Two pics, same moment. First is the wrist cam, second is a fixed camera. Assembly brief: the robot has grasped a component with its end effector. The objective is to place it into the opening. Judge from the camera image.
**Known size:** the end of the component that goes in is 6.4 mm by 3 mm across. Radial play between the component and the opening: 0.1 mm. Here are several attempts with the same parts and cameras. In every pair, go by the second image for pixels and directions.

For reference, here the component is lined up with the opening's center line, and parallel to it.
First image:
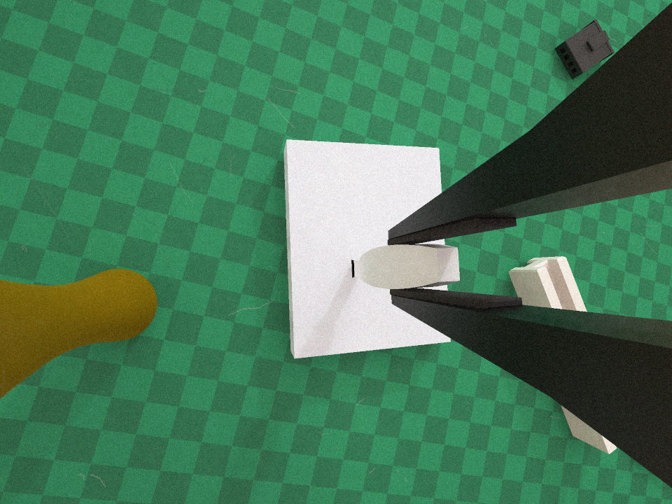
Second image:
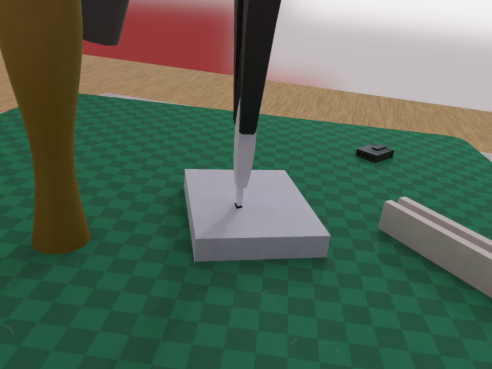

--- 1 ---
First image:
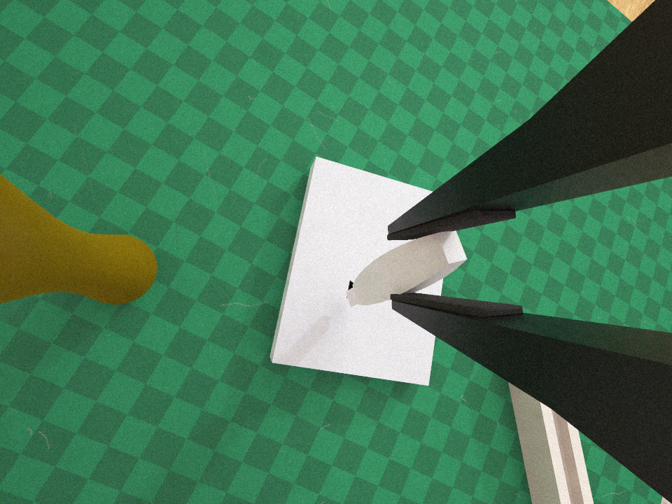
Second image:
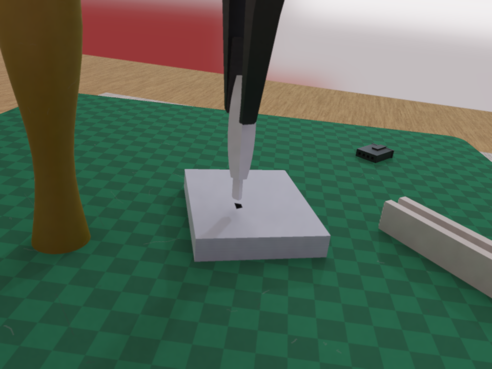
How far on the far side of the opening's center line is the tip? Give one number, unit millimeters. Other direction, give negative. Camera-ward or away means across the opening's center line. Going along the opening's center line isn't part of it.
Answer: -4
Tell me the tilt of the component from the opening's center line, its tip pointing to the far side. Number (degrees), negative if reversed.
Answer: -12
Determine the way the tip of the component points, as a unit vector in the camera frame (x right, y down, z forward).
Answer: [-0.07, 0.97, 0.21]
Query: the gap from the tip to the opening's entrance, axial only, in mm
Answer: 6

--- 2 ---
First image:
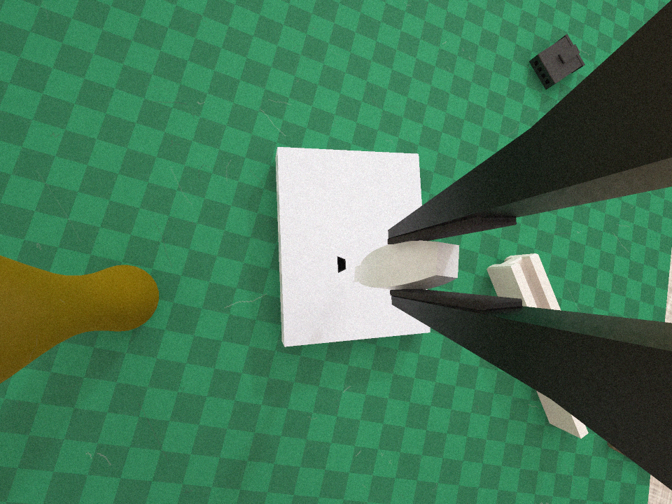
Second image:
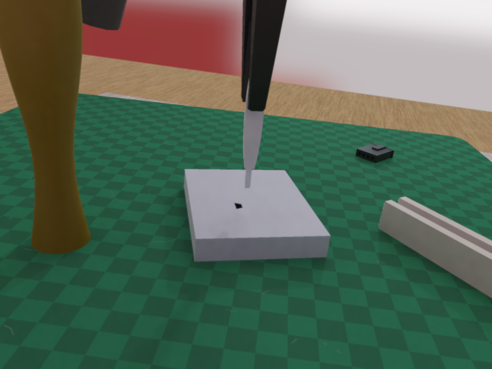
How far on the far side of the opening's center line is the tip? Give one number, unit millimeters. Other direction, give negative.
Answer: -4
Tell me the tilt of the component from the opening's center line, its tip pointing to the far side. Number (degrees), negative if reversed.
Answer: -2
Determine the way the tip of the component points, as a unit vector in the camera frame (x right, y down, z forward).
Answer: [-0.08, 0.92, 0.38]
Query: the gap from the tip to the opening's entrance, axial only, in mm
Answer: 14

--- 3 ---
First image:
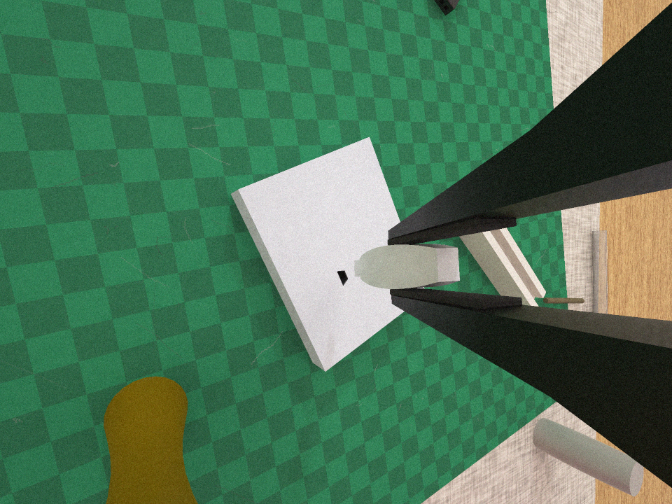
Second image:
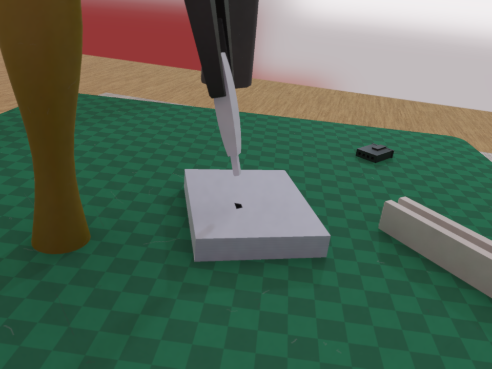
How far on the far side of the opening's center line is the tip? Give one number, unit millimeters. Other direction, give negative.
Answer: 5
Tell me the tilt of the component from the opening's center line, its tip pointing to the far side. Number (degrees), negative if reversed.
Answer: -9
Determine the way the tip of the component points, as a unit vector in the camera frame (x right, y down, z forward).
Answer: [0.15, 0.95, 0.27]
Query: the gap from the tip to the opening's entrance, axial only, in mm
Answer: 16

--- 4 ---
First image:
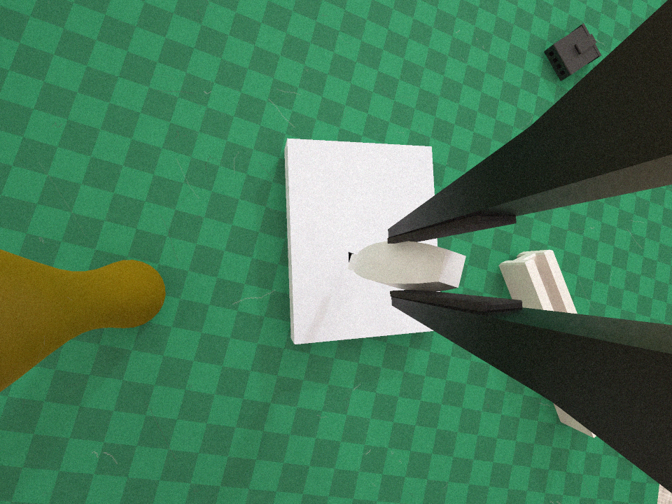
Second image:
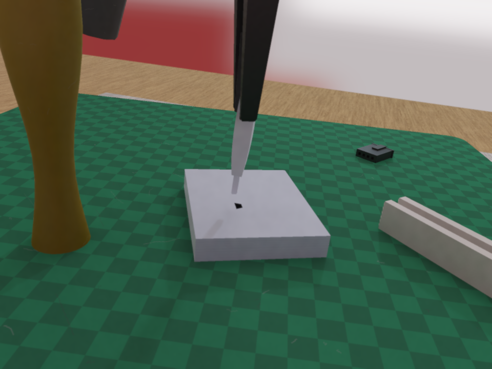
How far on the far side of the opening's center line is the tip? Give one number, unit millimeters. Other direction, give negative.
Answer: -2
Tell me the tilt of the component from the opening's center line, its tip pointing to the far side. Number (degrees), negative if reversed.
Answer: 2
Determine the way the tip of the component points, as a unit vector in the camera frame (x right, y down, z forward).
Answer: [-0.15, 0.88, 0.44]
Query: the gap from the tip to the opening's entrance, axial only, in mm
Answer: 9
